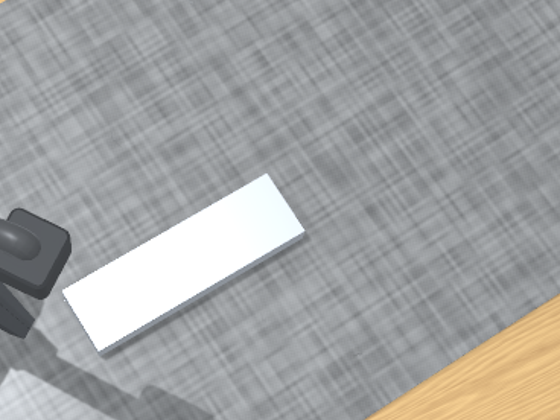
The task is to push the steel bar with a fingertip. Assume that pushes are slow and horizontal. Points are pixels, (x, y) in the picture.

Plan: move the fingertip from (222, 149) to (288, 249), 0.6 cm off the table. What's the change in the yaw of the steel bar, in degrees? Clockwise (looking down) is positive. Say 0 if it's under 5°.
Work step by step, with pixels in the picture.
In the picture, it goes mostly down.
The center of mass is at (183, 264).
The push's line passes right of the center of mass.
Pushing down, right of the center of mass, turns it clockwise.
Answer: 32
